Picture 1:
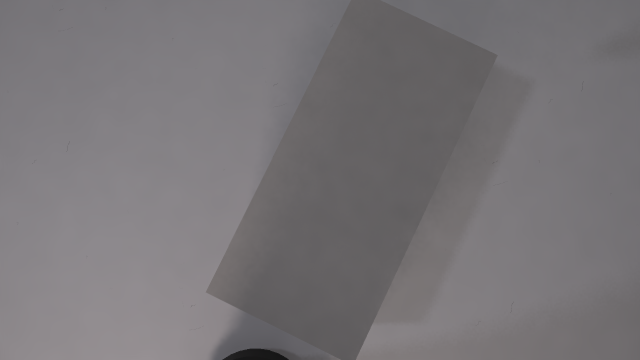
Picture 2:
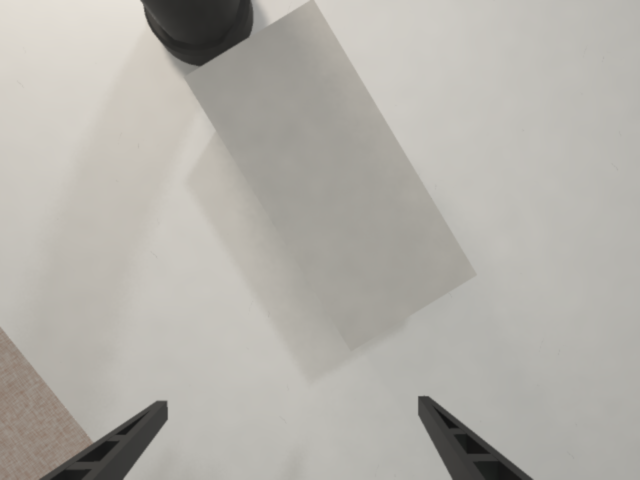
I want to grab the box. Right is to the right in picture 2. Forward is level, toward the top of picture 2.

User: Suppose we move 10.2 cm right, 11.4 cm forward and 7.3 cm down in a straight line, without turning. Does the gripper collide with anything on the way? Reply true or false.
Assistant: false
